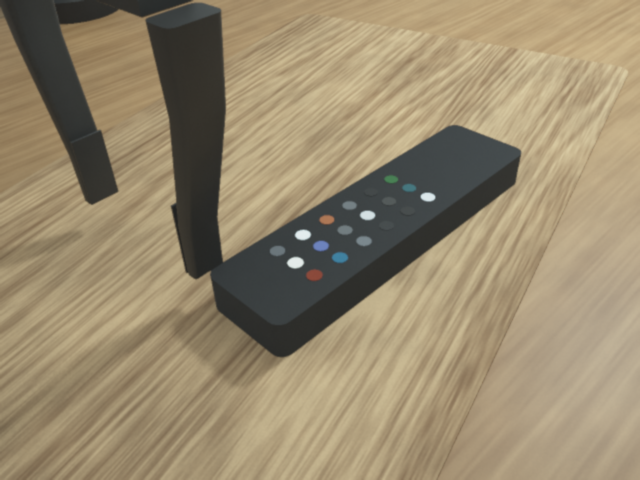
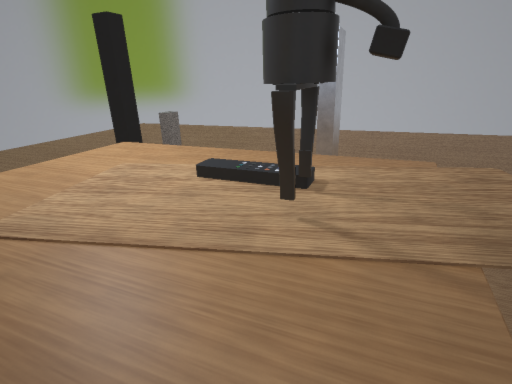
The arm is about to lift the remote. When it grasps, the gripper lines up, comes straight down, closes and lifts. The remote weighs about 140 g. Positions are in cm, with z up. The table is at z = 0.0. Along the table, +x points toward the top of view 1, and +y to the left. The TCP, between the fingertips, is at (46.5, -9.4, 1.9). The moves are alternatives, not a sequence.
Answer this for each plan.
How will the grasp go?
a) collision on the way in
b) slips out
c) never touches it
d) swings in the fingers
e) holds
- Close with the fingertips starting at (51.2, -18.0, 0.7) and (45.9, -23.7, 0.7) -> e
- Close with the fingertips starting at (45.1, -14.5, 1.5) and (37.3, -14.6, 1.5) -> a
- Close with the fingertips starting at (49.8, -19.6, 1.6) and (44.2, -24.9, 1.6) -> a
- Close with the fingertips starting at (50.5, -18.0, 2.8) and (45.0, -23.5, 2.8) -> c
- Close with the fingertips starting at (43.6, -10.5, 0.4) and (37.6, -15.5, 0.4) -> c
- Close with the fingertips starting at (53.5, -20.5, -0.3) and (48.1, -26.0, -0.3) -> a
